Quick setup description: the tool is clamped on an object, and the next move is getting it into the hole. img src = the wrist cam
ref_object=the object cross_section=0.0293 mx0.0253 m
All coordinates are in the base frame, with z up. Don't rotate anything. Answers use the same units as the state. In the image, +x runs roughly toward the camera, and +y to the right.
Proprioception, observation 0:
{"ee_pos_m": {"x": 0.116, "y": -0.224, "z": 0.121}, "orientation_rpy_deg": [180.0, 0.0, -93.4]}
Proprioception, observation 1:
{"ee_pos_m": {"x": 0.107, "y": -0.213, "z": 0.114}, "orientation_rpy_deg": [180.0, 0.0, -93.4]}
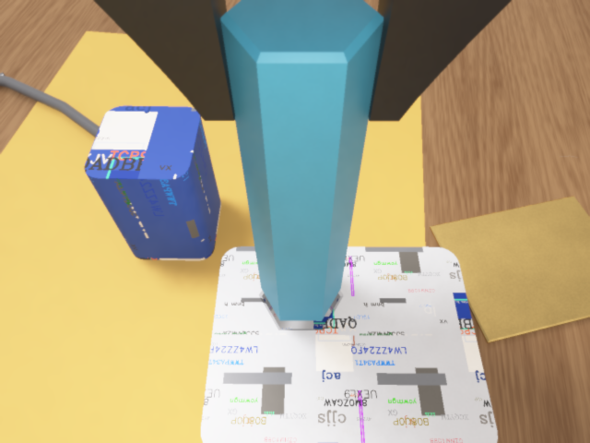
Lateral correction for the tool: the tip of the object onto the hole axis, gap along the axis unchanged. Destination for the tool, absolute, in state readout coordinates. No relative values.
{"x": 0.107, "y": -0.213, "z": 0.114}
